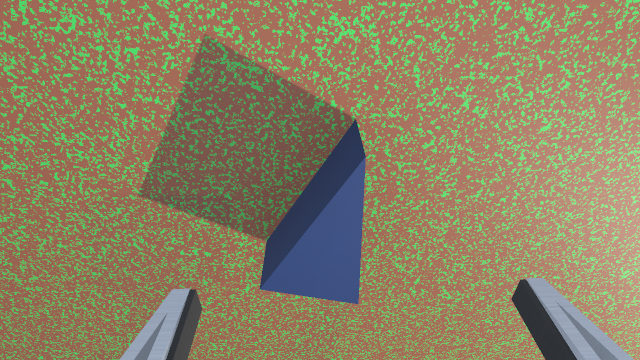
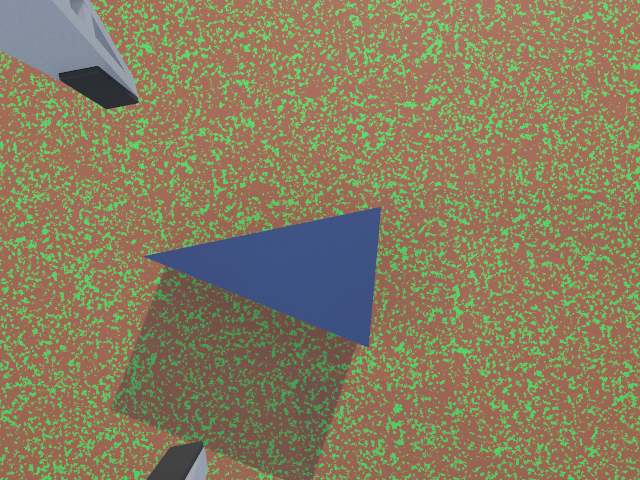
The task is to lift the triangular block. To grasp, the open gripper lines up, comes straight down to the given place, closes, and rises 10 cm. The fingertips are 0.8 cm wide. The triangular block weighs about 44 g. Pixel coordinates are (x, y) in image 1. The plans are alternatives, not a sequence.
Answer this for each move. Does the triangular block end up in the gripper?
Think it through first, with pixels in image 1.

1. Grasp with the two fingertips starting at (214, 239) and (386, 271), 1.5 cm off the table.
Way in: clear.
The fingers overlap it by 1.4 cm from their tips.
Width at the pads: 4.1 cm
Once gripped, the pads press on it about 15° from head-on.
Weight: about 44 g
Center of mass: (324, 233), 1.5 cm horizontally from the middle of where it's gripped
The pads can hold that.
Answer: Yes.

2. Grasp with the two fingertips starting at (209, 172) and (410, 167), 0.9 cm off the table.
Way in: clear.
The fingers overlap it by 2.0 cm from their tips.
Width at the pads: 1.3 cm
Once gripped, the pads press on it about 15° from head-on.
Weight: about 44 g
Center of mass: (324, 233), 3.1 cm horizontally from the middle of where it's gripped
The pads can hold that.
Answer: Yes.
